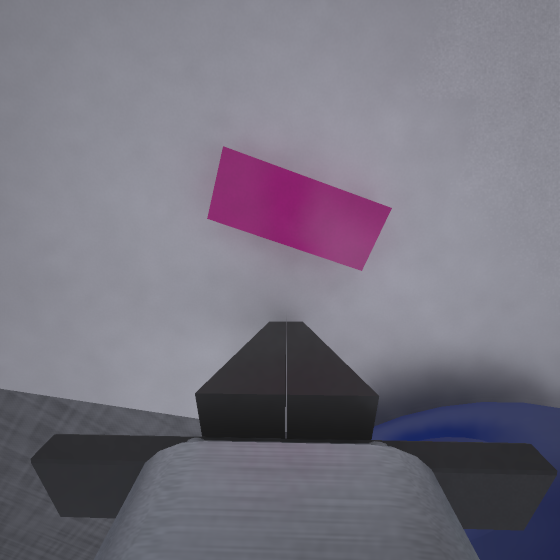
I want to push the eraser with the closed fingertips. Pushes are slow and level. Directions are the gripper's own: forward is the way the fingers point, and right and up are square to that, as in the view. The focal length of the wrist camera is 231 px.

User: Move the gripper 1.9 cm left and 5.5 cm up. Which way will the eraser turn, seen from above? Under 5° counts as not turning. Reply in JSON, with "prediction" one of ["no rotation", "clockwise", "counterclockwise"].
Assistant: {"prediction": "clockwise"}
